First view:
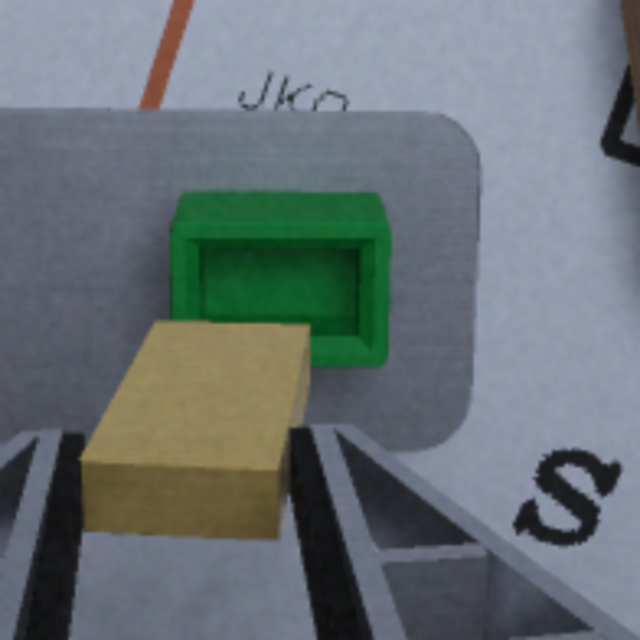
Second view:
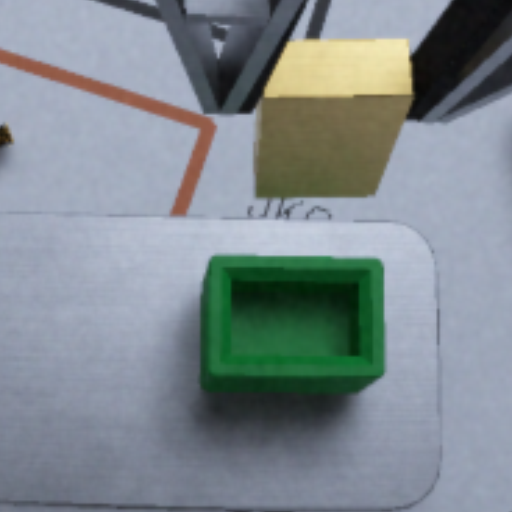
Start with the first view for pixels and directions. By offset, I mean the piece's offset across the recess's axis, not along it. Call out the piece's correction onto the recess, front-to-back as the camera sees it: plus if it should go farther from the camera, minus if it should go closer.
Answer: +9.3 mm
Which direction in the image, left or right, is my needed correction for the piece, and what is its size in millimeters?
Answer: Right, 5.3 mm
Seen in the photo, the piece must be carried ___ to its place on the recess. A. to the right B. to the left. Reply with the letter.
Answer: A
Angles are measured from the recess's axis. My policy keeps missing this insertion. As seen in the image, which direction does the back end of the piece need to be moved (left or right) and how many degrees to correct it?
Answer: Right, 5 degrees
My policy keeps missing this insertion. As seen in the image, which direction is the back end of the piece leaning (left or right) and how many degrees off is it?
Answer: Left, 5 degrees
